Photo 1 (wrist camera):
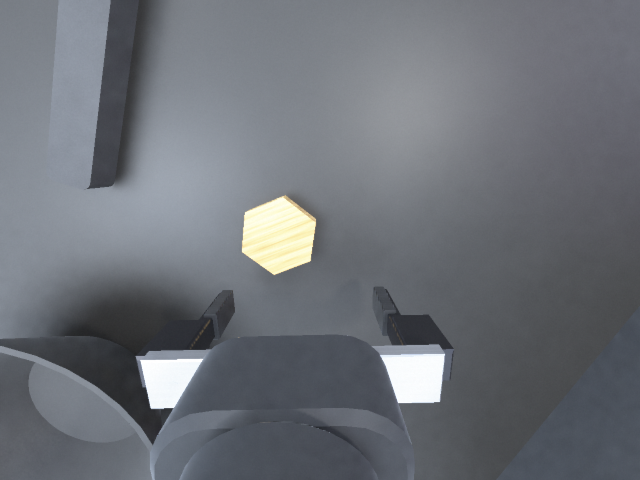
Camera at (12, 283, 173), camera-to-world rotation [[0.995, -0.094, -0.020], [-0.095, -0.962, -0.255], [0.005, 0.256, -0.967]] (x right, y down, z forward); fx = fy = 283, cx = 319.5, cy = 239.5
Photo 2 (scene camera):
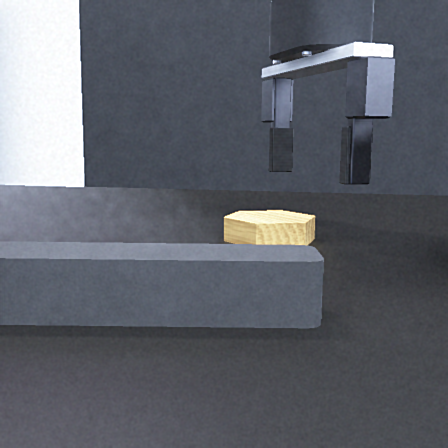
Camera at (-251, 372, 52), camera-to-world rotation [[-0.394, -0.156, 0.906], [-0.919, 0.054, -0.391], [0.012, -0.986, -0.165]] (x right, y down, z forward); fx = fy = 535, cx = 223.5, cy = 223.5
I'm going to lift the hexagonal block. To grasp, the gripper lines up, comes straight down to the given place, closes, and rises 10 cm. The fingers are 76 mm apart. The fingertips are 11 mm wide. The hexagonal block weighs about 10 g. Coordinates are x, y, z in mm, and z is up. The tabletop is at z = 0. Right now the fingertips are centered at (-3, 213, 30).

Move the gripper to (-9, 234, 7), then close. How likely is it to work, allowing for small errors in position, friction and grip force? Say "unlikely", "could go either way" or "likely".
likely

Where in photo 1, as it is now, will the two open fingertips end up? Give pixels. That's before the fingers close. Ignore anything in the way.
(230, 252) and (354, 249)

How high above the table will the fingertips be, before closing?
7 mm

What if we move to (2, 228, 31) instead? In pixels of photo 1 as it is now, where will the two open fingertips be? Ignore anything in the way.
(239, 275) and (381, 272)
